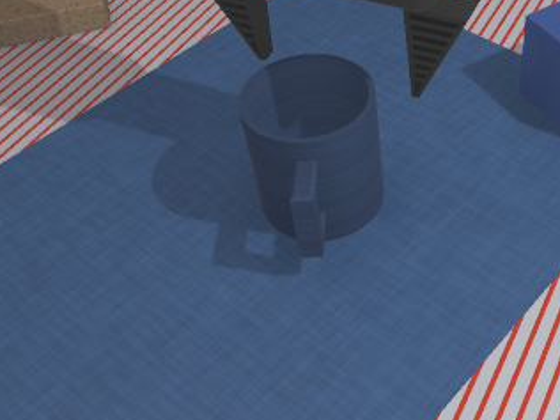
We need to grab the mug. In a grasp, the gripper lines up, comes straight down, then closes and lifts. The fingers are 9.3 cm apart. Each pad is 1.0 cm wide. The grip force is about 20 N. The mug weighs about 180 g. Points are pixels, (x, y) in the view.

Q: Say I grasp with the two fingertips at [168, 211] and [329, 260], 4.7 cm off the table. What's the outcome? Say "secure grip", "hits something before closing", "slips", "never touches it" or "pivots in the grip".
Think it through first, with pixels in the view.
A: Way in: clear.
Between the pads: nothing. They close 1.0 cm to the side of it.
Answer: never touches it
